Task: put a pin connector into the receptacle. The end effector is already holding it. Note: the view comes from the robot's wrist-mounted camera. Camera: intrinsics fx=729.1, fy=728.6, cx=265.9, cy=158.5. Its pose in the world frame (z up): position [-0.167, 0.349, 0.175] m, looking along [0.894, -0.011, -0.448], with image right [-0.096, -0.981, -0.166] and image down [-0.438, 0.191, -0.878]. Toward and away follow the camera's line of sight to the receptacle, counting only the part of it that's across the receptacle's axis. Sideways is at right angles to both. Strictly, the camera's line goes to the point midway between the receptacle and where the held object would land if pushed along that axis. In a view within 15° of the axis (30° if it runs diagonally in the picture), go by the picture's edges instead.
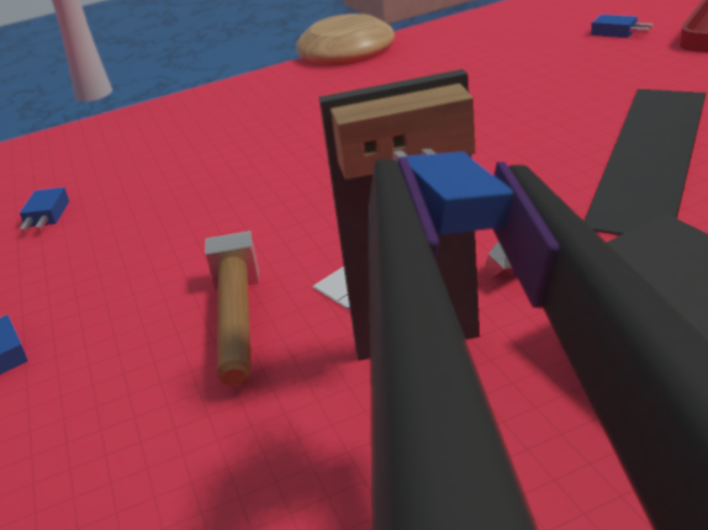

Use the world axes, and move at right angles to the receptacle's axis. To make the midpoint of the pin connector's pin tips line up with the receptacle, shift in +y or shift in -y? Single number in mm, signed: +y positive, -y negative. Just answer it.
+4.2
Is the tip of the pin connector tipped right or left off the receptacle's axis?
left
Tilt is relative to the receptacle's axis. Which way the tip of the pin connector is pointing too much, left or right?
It points too much to the left.
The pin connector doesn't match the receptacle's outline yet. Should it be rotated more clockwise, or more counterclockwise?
It should be rotated more counterclockwise.
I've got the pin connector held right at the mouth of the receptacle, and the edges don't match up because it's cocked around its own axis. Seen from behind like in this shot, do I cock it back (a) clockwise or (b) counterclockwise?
b
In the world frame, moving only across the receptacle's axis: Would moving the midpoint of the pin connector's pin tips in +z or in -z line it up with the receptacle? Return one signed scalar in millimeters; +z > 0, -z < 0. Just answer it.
-1.6
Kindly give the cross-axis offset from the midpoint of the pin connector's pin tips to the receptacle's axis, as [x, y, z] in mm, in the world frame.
[0.0, 4.2, -1.6]
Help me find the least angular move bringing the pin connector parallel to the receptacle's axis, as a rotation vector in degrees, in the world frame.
[0, 0, -10]
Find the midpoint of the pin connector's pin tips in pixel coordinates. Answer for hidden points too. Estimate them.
(411, 154)
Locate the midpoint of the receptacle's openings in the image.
(385, 144)
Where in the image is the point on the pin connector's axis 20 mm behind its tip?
(448, 188)
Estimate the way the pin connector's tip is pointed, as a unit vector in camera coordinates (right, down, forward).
[-0.26, -0.40, 0.88]
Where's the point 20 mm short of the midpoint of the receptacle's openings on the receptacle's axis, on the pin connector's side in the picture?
(404, 178)
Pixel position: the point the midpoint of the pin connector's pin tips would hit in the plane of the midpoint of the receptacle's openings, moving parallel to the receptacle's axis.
(400, 136)
